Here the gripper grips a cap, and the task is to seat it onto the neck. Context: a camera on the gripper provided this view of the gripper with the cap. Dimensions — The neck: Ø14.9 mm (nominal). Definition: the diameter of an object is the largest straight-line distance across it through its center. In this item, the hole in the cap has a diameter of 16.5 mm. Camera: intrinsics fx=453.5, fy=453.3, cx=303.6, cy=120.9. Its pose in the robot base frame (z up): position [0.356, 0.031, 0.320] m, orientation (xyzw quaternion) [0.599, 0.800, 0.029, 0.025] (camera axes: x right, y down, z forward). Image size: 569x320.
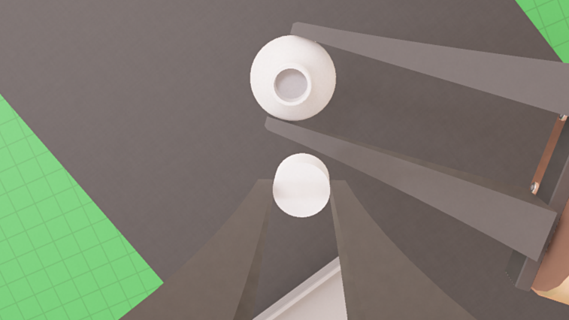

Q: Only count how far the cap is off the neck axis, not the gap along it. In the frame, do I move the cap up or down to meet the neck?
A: up
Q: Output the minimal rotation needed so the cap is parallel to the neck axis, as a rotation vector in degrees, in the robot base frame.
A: [-1, -1, 0]
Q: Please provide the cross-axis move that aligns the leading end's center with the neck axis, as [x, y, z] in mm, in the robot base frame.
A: [-31.9, -13.6, 3.7]
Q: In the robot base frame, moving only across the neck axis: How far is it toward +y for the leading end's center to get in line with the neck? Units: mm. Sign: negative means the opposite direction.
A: -14
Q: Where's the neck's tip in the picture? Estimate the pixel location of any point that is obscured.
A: (290, 85)
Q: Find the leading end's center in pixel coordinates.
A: (302, 179)
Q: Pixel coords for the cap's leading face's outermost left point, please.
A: (275, 178)
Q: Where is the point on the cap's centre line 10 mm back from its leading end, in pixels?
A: (301, 188)
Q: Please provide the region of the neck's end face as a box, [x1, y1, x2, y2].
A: [269, 64, 311, 106]
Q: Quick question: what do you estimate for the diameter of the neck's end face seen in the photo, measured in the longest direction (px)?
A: 42
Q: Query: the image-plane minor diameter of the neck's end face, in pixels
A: 41
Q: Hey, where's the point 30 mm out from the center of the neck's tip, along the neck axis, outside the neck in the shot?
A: (286, 96)
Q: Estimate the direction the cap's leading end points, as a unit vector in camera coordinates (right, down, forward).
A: [0.03, -0.20, 0.98]
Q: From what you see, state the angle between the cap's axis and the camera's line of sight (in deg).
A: 19.1
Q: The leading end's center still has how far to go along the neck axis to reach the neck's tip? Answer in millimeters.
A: Hard to tell from nearly end-on: about 0 to 12 mm. A side view would settle it.
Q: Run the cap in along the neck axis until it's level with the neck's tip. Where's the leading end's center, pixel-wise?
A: (302, 178)
